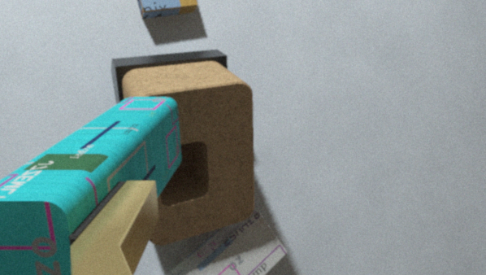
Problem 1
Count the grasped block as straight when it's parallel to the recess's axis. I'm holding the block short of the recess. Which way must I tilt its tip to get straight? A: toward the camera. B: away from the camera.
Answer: A
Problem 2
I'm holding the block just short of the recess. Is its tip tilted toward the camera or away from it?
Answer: Away from the camera.
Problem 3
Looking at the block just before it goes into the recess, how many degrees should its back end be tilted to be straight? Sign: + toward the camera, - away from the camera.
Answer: -14°
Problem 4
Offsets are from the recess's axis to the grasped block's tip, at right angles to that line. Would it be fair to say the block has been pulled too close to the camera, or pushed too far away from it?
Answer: pulled
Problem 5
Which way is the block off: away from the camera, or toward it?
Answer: toward
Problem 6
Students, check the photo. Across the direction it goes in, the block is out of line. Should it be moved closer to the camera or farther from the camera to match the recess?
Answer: Farther
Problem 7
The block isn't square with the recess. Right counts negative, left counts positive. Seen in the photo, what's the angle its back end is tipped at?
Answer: 26°
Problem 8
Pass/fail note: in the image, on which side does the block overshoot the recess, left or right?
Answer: Left
